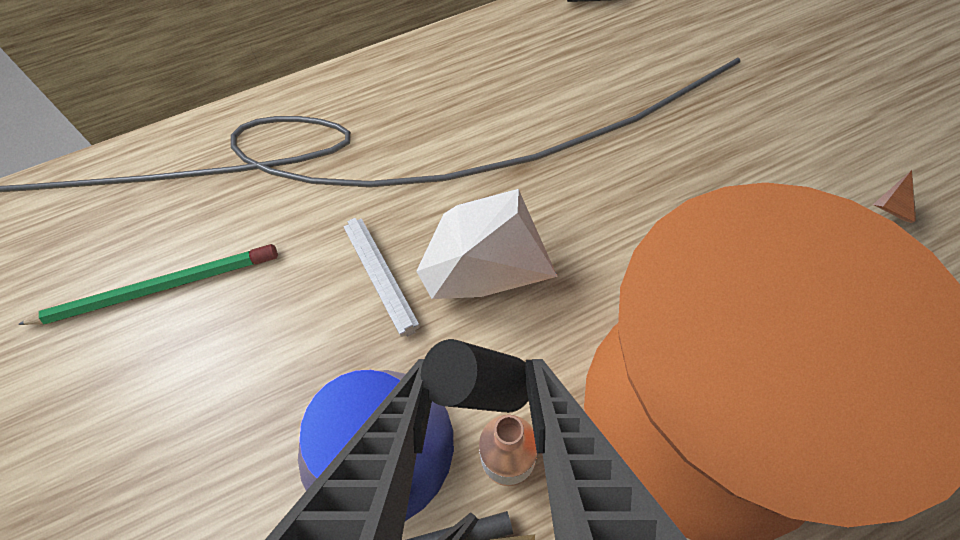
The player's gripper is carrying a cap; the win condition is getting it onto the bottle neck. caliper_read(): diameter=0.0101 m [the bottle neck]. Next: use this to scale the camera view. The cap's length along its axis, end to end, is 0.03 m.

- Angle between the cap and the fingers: 41°
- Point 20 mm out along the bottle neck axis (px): (509, 414)
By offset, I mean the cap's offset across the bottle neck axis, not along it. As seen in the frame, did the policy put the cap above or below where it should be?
Above
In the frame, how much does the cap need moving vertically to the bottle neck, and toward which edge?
0.7 mm, toward the bottom edge
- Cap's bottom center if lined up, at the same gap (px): (510, 386)
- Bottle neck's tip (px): (508, 429)
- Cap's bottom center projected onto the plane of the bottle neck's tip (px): (507, 427)
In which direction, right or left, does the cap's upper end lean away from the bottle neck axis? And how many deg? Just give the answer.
27° left
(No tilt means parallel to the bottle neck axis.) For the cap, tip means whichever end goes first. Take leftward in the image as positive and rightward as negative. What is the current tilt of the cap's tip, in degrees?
-27°
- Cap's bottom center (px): (508, 384)
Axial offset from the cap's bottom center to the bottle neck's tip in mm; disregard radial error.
Unclear from nearly end-on: probably 42 to 64 mm. A look from the side would settle it.
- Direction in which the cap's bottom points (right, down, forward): [0.48, 0.25, 0.84]
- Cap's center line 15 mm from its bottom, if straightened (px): (508, 365)
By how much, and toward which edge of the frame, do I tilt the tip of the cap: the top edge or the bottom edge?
10° toward the bottom edge
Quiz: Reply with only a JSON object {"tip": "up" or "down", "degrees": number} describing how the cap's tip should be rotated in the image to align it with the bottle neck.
{"tip": "down", "degrees": 10}
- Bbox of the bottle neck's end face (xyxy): [493, 414, 524, 444]
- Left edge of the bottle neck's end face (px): (493, 429)
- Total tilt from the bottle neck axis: 29°
